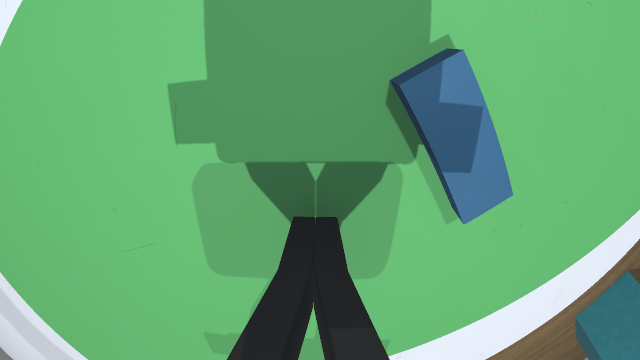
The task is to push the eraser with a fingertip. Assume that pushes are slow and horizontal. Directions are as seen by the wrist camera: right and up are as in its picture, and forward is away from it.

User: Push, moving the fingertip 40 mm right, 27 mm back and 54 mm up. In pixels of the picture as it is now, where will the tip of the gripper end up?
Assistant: (448, 70)

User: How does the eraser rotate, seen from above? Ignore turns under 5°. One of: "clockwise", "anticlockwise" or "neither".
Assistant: clockwise
